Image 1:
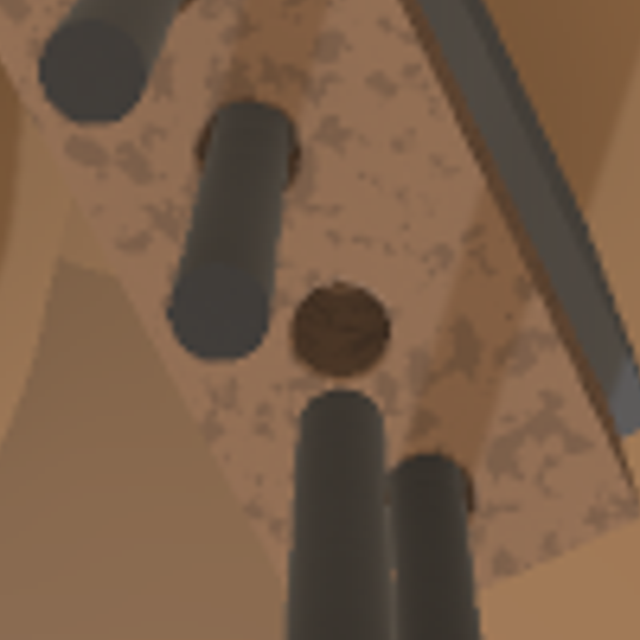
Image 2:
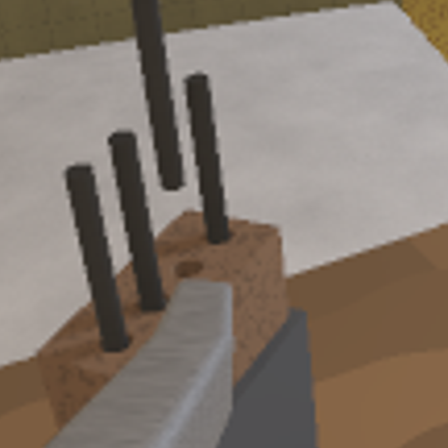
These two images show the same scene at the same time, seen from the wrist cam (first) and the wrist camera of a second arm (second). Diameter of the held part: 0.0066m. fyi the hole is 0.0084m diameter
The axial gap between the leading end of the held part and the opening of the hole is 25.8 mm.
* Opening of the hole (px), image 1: (340, 331)
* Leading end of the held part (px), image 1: (341, 429)
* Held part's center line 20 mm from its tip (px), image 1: (340, 525)
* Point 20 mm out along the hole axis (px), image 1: (339, 405)
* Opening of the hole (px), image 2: (186, 267)
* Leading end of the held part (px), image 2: (173, 184)
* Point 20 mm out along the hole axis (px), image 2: (176, 204)
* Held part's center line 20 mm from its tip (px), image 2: (161, 113)
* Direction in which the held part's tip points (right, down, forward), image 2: [0.10, 0.89, 0.45]
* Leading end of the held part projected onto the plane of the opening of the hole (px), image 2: (186, 267)
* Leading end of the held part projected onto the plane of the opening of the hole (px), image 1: (342, 332)
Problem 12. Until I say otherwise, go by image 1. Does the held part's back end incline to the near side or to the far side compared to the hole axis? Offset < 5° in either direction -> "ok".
ok
